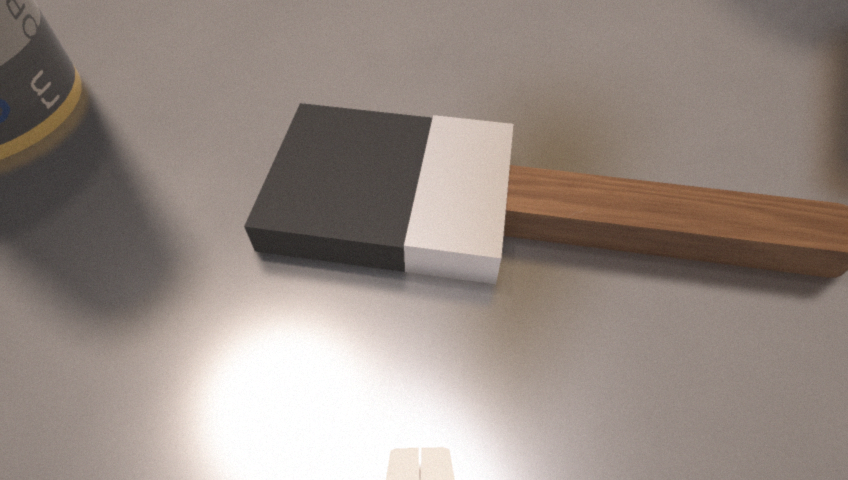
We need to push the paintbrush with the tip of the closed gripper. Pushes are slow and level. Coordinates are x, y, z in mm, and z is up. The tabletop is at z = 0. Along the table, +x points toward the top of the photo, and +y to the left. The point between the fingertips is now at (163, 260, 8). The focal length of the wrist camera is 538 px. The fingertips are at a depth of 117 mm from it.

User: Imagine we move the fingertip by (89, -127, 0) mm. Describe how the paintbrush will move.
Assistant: It slides, and turns counterclockwise by about 15° (seen from above).
